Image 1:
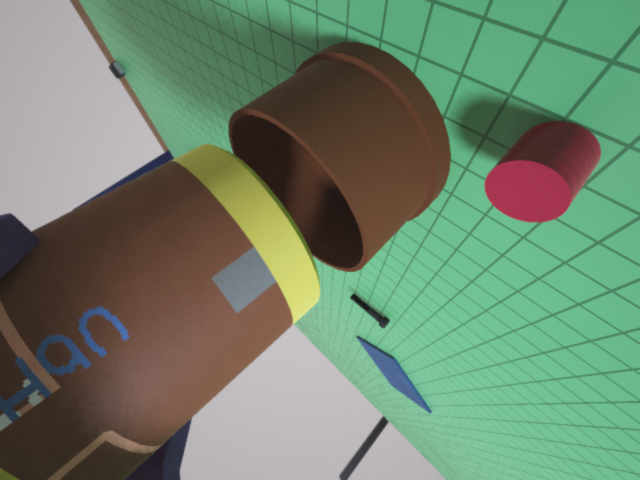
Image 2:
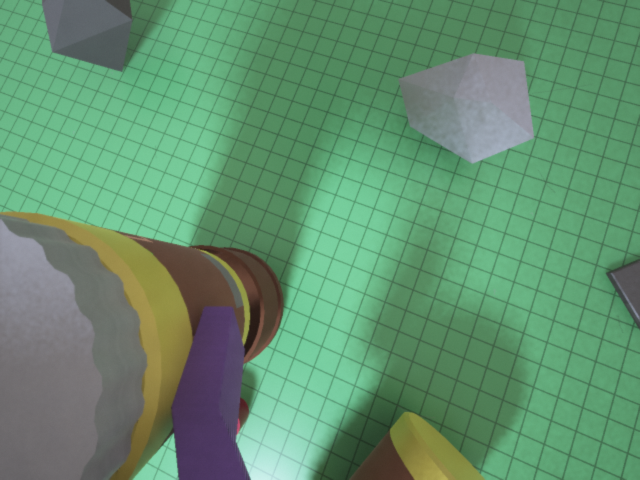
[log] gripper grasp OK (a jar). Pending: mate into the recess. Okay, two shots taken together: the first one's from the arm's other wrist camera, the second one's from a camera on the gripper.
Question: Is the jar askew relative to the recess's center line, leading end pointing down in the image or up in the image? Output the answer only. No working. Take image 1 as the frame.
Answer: down
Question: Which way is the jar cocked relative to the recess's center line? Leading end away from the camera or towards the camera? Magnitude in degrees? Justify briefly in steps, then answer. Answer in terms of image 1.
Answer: Leading end at (258, 228)
50 mm back along its center line: (120, 325)
If it were straight, that would be at (131, 333)
The difference has a component of 3.1 px towards the camera
At about 1.02 px/mm, that's 3.1 / 1.02 = 3.0 mm
Its back end leans asin(3.0 / 50) = 3° that way, so its leading end points away from the camera
Final answer: away, 3°
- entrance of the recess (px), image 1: (292, 200)
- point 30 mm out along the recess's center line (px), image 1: (228, 253)
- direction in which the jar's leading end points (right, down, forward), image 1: [0.72, -0.56, 0.40]
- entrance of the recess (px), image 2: (197, 312)
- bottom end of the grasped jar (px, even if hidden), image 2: (181, 317)
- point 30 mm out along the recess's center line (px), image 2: (164, 321)
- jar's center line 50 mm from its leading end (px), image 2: (110, 340)
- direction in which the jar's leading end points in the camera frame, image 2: [0.00, 0.14, 0.99]
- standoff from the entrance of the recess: 16.5 mm
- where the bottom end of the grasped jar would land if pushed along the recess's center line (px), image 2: (197, 313)
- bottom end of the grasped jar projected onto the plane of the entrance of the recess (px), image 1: (292, 200)
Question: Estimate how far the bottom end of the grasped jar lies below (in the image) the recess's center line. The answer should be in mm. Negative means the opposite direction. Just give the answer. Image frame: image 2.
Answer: 0.1
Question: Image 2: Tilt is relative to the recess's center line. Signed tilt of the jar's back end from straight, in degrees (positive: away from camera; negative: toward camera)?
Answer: -5°
